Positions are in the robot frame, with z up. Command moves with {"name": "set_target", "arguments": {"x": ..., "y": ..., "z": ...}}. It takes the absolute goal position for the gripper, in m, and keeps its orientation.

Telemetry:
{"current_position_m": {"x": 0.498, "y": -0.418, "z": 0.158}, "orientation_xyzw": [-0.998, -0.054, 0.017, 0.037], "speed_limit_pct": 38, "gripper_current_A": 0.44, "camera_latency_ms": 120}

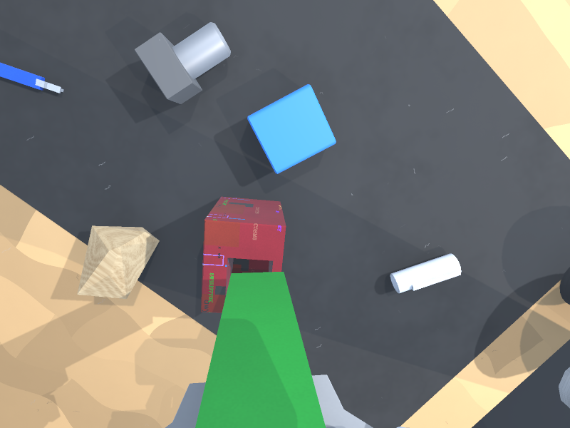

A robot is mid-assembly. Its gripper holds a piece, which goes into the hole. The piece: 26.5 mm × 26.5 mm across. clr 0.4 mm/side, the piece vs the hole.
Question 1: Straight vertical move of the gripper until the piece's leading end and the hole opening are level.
{"name": "set_target", "arguments": {"x": 0.498, "y": -0.418, "z": 0.127}}
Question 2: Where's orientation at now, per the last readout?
[-0.998, -0.054, 0.017, 0.037]
